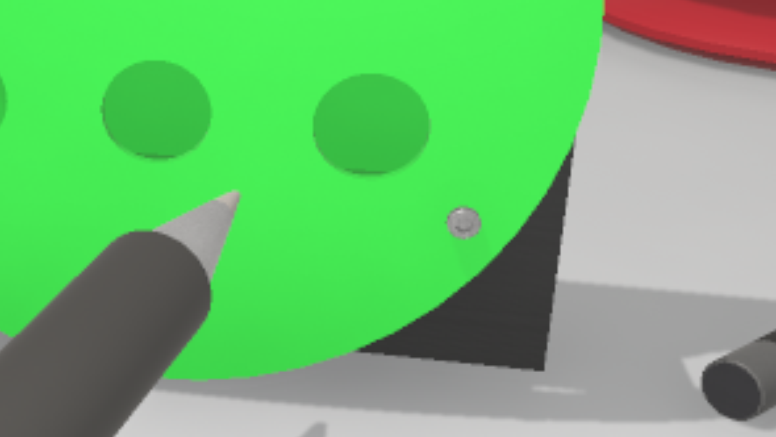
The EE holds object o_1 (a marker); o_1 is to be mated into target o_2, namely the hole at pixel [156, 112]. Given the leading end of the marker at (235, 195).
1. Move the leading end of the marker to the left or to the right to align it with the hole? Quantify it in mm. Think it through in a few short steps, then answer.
Leading end at (235, 195), hole at (156, 112)
Gap along the axis ≈ 11.3 mm
Pushed straight in, it lands at (239, 169)
Its miss has a component of 93.2 px to the right
Scale that way ≈ 6.24 px/mm
Offset = 93.2 / 6.24 = 14.9 mm
Answer: Left, 14.9 mm
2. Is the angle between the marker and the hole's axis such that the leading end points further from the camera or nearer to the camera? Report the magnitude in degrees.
Nearer, 3°
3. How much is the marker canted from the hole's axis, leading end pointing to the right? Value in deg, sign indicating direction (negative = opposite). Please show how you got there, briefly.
Leading end at (235, 195)
50 mm back along its center line: (113, 330)
If it were straight, that would be at (215, 344)
The difference has a component of 102.5 px to the left
At about 8.08 px/mm, that's 102.5 / 8.08 = 12.7 mm
Its tail end leans asin(12.7 / 50) = 15° that way, so its leading end points to the right
Answer: 15
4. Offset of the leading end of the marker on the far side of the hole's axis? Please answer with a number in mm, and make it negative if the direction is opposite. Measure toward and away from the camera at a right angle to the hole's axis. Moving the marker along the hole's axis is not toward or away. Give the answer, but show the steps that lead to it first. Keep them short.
Leading end at (235, 195), hole at (156, 112)
Gap along the axis ≈ 11.3 mm
Pushed straight in, it lands at (239, 169)
Its miss has a component of 38.3 px further from the camera
Scale that way ≈ 5.75 px/mm
Offset = 38.3 / 5.75 = 6.7 mm
Answer: 6.7
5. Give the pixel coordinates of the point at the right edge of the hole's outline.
(210, 123)
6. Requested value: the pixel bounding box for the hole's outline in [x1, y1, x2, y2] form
[102, 60, 211, 163]
